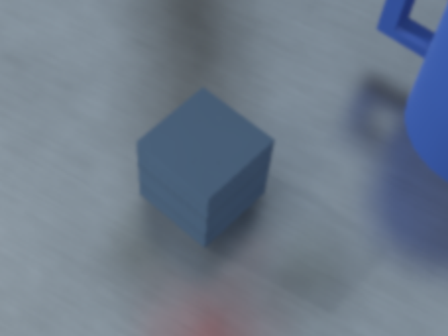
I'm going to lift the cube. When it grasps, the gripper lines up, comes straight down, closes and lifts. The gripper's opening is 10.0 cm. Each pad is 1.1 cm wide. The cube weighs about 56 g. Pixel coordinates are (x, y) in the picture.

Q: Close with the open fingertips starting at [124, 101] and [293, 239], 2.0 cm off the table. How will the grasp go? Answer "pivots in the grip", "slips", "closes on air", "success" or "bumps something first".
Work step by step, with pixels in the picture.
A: Way in: clear.
The fingers overlap it by 1.9 cm from their tips.
Width at the pads: 3.9 cm
Once gripped, the pads press on it head-on.
Weight: about 56 g
Center of mass: [203, 168], 0.0 cm horizontally from the middle of where it's gripped
The pads can hold that.
Answer: success
